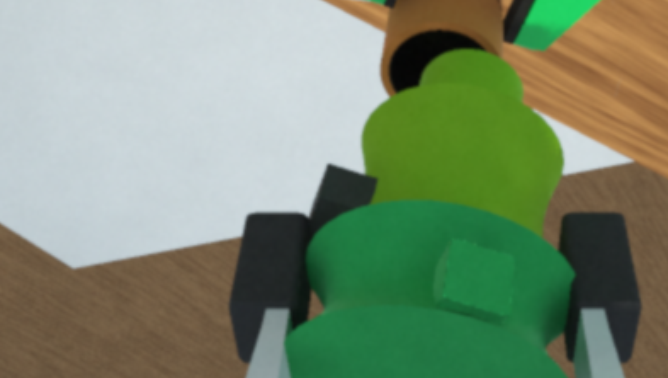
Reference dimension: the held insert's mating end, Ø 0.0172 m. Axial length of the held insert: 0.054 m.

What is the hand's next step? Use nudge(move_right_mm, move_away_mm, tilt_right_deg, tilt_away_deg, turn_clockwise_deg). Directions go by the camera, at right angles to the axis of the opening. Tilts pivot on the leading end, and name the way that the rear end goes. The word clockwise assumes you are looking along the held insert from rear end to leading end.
nudge(-5.4, 0.2, 5, -9, 0)
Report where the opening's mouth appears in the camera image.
(441, 73)
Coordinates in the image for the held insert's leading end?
(472, 84)
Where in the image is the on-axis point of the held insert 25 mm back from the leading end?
(453, 205)
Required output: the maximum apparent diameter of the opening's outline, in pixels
103
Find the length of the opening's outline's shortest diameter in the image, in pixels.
83
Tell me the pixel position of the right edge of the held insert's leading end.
(521, 90)
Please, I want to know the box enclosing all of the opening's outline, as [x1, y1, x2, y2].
[390, 30, 492, 114]
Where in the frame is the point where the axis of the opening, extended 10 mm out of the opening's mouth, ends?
(438, 110)
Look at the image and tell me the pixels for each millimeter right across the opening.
5.9
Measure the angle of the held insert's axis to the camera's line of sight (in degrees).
46
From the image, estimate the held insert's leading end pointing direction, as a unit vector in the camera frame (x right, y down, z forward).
[0.14, -0.66, 0.74]
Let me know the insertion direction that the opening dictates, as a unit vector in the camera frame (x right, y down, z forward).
[0.05, -0.55, 0.84]
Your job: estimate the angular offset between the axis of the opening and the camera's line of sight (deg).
37
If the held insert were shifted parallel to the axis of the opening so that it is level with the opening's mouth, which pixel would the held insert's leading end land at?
(472, 74)
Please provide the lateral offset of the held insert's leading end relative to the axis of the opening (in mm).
5.4
